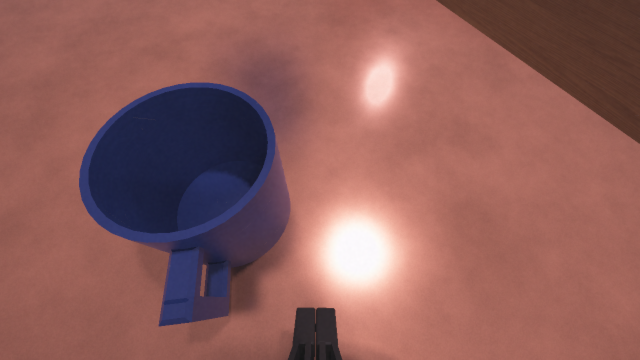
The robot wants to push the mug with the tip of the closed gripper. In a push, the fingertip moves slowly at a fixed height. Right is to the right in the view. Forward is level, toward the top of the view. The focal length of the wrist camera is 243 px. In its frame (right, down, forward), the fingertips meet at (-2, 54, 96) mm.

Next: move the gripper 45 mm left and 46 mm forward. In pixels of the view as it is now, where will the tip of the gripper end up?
(221, 206)

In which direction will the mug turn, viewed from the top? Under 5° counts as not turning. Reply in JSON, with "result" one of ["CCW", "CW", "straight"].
{"result": "straight"}

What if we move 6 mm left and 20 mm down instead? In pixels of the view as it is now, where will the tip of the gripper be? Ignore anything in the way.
(301, 313)

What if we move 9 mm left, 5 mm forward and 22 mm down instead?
(297, 301)

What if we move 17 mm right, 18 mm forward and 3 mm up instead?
(357, 266)

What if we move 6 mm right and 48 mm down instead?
(325, 311)

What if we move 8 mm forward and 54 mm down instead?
(315, 295)
